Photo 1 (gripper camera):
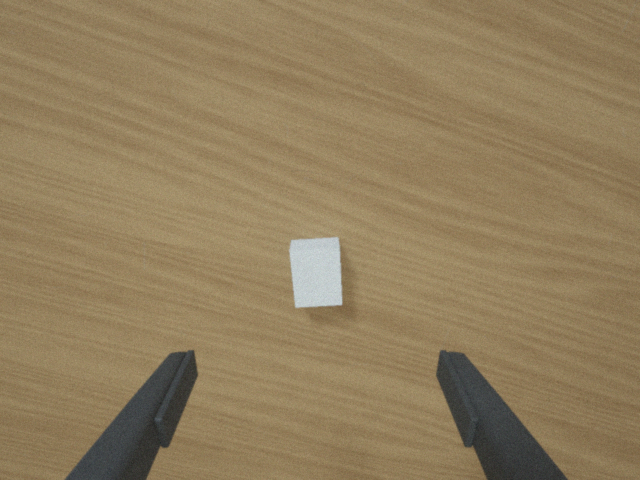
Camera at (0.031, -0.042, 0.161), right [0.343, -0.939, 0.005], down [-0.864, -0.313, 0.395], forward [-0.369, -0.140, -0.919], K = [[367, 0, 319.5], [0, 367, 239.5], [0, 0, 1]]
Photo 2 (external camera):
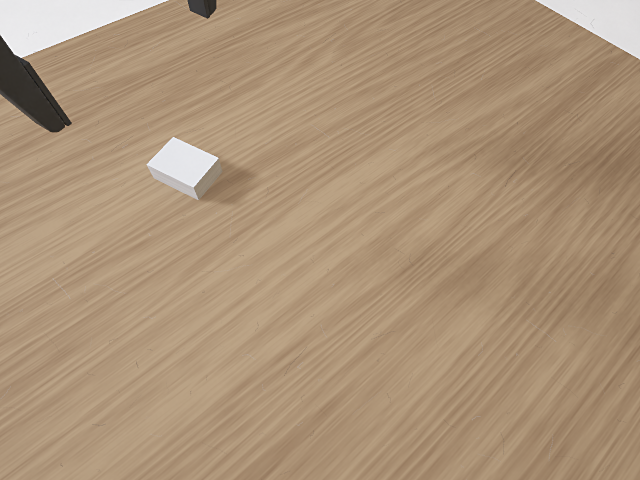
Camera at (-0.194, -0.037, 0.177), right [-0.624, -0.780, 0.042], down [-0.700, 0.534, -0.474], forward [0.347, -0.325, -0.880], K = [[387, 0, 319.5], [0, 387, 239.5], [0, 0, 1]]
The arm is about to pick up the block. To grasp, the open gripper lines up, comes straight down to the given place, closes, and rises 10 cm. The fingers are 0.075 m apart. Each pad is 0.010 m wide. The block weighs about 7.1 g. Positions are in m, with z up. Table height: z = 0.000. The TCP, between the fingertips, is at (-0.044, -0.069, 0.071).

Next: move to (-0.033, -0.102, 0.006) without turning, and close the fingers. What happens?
A finger hits the block on the way in.

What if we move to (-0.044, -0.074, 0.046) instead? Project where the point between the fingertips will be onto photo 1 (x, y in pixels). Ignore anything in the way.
(331, 320)

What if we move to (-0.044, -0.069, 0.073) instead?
(317, 367)
